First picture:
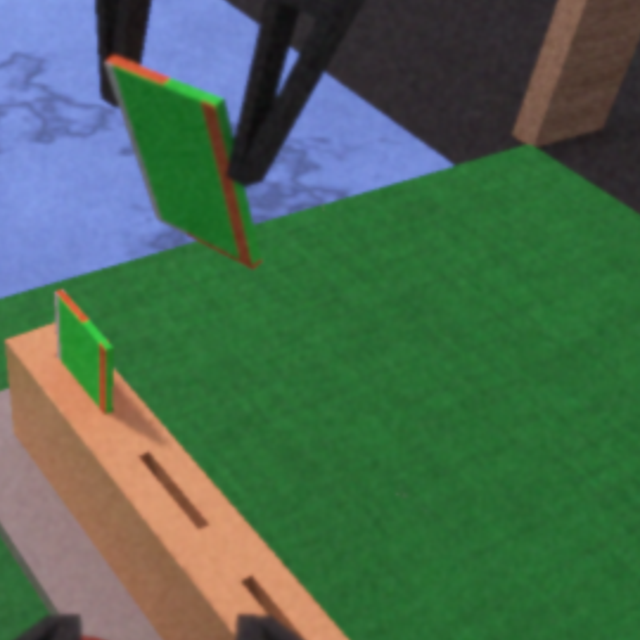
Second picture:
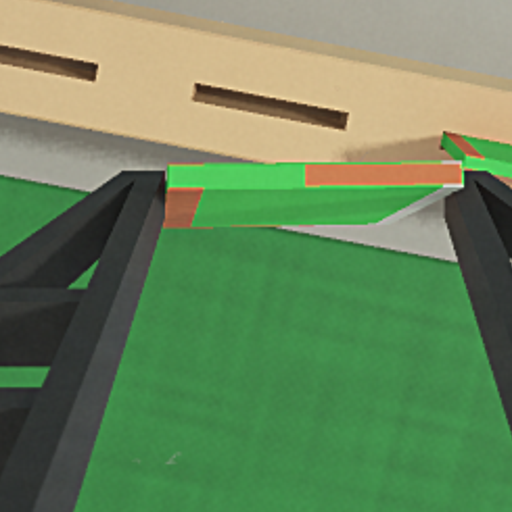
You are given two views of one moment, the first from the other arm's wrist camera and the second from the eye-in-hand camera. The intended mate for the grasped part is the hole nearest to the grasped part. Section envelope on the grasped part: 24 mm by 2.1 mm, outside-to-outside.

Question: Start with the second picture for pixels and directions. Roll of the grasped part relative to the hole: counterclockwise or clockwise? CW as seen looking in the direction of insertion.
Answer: Counterclockwise
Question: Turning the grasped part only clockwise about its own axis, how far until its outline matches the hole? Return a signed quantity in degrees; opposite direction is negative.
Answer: +11
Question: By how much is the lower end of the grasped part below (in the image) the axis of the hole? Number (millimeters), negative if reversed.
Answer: +4
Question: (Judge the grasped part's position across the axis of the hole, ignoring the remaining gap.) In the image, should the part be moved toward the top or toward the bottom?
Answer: Top
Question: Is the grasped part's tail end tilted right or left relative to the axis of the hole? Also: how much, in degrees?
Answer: Right, 6 deg
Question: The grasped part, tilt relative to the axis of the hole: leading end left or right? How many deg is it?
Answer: Left, 6 deg
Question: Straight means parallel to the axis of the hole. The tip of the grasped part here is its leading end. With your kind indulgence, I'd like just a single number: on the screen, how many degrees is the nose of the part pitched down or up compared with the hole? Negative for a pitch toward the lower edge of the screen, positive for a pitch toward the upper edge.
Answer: -18°
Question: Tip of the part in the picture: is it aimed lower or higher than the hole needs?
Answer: lower
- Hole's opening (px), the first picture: (172, 489)
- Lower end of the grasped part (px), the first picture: (207, 240)
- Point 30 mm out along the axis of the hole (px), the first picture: (181, 387)
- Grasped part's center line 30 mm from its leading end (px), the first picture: (165, 90)
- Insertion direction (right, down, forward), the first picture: [-0.05, 0.67, 0.74]
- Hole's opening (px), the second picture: (270, 106)
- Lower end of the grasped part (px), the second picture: (276, 216)
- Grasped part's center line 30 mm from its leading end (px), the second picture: (314, 178)
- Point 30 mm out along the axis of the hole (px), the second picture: (270, 134)
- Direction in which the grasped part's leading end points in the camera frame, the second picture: [-0.13, 0.27, 0.95]
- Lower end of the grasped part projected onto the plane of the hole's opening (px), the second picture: (274, 132)
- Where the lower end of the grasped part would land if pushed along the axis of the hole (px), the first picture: (183, 478)
